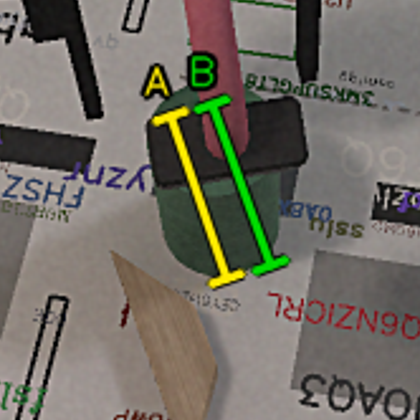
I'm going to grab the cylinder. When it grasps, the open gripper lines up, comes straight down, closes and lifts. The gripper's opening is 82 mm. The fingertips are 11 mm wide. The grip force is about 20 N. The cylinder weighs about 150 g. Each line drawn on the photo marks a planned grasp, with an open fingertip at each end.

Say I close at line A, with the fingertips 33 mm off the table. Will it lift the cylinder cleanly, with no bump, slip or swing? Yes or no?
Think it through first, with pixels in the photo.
Open fingertips: (170, 116) and (226, 278)
Way in: clear.
The fingers overlap it by 44 mm from their tips.
Width at the pads: 51 mm
Once gripped, the pads press on it about 10° from head-on.
Weight: about 150 g
Center of mass: (217, 182), 9 mm horizontally from the middle of where it's gripped
The pads can hold that.
Answer: Yes
